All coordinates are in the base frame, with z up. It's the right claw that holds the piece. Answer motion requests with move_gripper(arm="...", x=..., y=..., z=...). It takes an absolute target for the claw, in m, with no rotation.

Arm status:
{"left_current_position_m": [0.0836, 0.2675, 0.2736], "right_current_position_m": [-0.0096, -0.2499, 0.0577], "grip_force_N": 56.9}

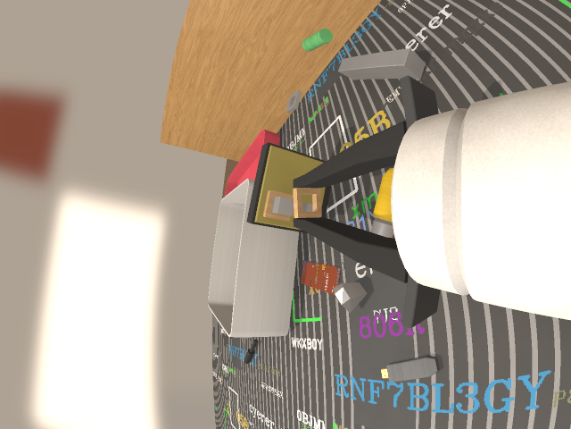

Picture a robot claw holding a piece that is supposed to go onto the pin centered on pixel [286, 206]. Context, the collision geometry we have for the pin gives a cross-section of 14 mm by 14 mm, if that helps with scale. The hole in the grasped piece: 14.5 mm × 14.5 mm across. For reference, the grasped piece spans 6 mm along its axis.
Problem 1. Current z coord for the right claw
0.0577 m
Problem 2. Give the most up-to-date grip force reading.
56.9 N
